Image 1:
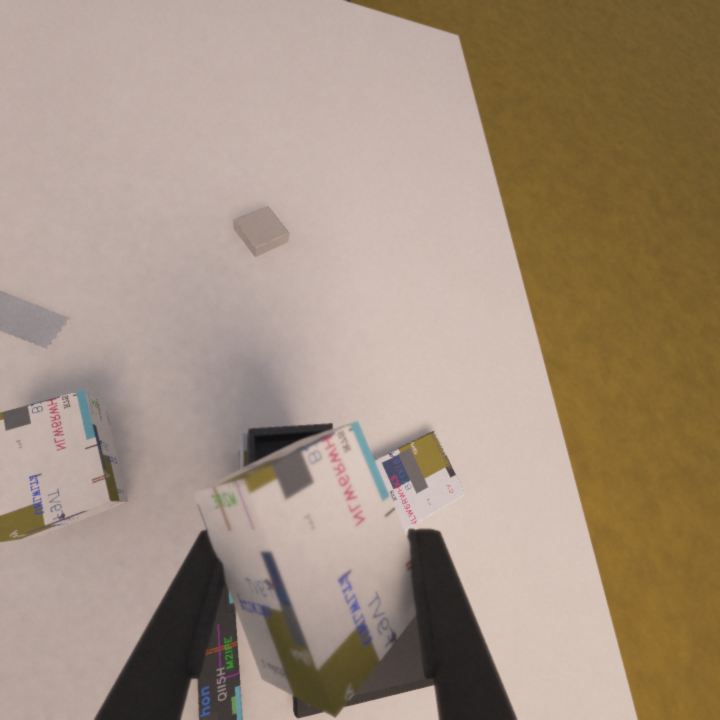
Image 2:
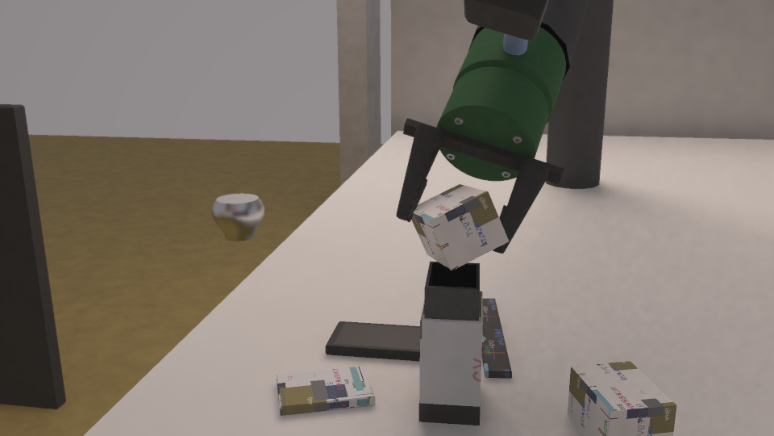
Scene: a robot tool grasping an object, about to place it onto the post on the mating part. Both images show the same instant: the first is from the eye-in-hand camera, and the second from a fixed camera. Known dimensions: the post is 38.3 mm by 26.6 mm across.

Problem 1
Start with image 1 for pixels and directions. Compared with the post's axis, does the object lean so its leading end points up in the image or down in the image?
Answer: down

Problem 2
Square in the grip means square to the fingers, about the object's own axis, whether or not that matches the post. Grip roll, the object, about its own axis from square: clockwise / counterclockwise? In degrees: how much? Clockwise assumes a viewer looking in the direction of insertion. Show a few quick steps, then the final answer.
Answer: Across its leading end, its midline runs from [251, 463] to [314, 627]
Square in the fingers, that would run from [288, 457] to [274, 648]
So it's rolled about 30° counterclockwise
Answer: counterclockwise, 30 degrees

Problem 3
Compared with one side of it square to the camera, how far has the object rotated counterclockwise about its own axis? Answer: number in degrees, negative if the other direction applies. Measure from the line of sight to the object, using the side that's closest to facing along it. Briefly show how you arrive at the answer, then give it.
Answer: Across its leading end, its midline runs from [251, 463] to [314, 627]
Square to the camera, that would run from [288, 457] to [274, 648]
So it's rolled about 31° counterclockwise
Answer: 31

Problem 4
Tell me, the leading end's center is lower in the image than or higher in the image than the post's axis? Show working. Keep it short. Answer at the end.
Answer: Leading end at [282, 543], post at [295, 489]
Gap along the axis ≈ 9.8 mm
Pushed straight on, it lands at [278, 540]
Its miss has a component of 51.6 px down in the image
Scale that way ≈ 3.73 px/mm
Offset = 51.6 / 3.73 = 13.8 mm
Answer: lower

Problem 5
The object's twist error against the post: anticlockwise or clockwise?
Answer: The twist error is anticlockwise.

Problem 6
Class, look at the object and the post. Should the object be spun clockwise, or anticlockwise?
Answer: clockwise

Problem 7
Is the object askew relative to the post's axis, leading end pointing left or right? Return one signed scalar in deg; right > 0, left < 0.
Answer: -24

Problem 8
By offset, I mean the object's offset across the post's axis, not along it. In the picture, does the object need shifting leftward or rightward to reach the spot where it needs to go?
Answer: It needs shifting rightward.

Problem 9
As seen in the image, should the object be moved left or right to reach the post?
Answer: Right
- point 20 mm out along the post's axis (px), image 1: [307, 485]
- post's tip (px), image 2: [453, 274]
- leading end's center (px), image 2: [466, 248]
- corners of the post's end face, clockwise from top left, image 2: [429, 261], [479, 263], [479, 289], [424, 287]
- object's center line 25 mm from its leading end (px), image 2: [447, 205]
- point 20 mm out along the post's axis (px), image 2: [454, 237]
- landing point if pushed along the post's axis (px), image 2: [465, 266]

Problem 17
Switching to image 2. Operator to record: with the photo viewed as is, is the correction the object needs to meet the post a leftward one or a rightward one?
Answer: Leftward
